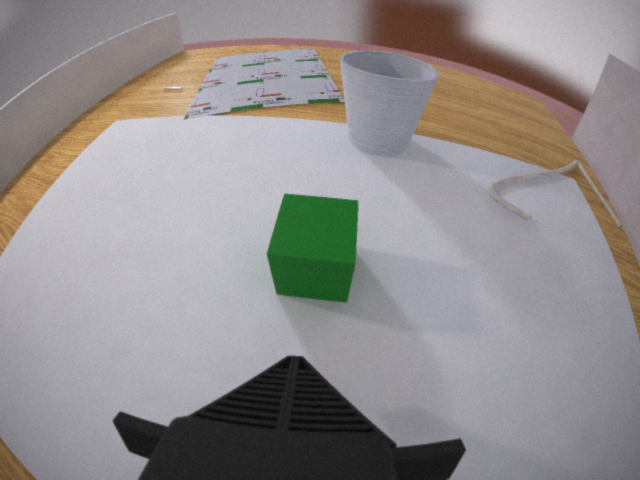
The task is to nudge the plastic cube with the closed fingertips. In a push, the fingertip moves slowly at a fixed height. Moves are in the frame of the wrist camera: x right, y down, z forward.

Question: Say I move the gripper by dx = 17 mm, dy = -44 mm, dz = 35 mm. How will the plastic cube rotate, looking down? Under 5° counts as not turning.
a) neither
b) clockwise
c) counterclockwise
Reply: c

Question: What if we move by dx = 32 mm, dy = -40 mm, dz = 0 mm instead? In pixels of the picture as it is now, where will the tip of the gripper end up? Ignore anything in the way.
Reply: [370, 276]

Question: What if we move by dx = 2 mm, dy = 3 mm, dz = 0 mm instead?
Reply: [299, 369]

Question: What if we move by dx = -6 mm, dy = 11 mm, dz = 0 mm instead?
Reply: [283, 383]

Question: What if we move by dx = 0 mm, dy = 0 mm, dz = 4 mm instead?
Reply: [296, 359]
